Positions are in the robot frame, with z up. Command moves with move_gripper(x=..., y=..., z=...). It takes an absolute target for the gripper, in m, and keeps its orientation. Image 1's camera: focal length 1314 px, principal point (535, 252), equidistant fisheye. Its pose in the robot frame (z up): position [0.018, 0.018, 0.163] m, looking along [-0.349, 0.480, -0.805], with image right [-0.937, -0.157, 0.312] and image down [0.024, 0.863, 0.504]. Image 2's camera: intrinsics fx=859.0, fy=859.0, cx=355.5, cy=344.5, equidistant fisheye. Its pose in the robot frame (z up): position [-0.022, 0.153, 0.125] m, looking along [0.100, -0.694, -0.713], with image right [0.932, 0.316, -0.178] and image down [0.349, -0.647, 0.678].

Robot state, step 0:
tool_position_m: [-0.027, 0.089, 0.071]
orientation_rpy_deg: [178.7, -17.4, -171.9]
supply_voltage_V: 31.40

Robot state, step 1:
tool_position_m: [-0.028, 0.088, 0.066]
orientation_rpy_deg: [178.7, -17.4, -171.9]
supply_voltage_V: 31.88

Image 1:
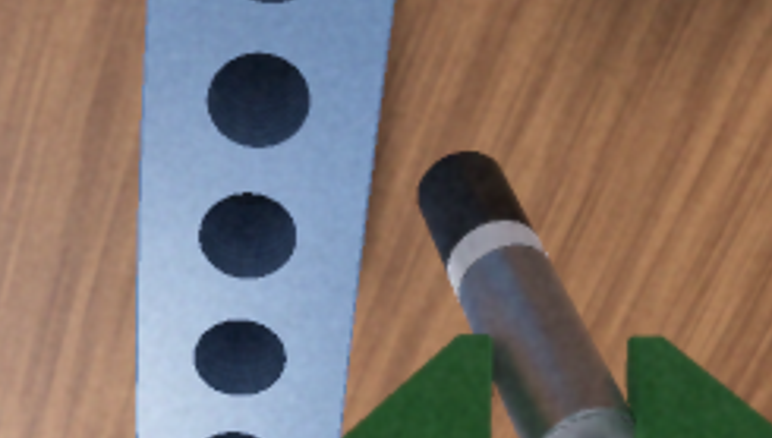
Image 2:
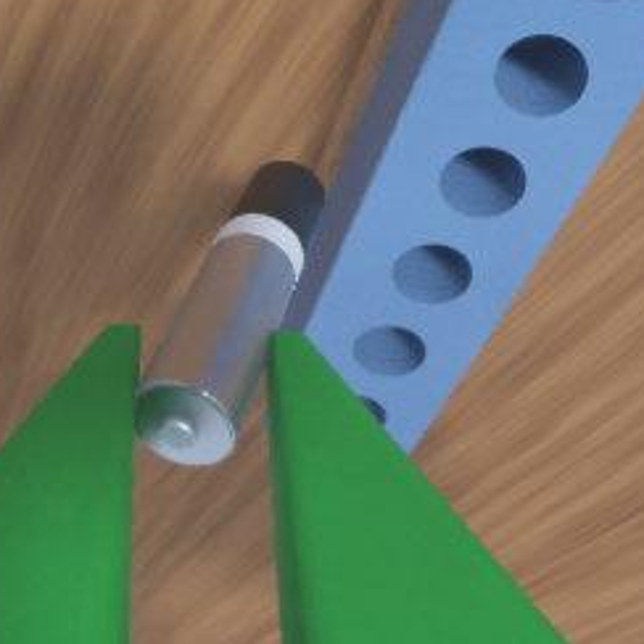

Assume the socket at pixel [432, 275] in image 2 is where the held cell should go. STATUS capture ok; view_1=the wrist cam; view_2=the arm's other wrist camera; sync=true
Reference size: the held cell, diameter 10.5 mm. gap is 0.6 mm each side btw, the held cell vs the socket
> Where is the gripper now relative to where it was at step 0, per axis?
[-0.001, -0.001, -0.005]
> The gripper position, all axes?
[-0.028, 0.088, 0.066]
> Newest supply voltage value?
31.88 V
